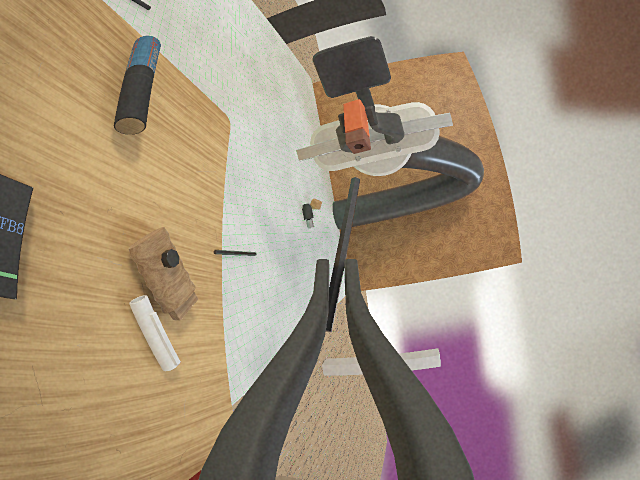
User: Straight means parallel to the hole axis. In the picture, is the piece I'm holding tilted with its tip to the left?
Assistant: No

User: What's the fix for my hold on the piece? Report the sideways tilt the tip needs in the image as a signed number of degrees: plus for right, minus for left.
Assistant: -11°

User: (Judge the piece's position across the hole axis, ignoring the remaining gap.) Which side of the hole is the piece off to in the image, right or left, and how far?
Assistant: Left, 2 mm

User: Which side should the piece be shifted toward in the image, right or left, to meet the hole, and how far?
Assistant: Right, 2 mm

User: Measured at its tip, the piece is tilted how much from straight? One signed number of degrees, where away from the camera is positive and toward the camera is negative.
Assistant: +13°

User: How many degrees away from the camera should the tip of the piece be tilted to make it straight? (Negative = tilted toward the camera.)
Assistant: -13°
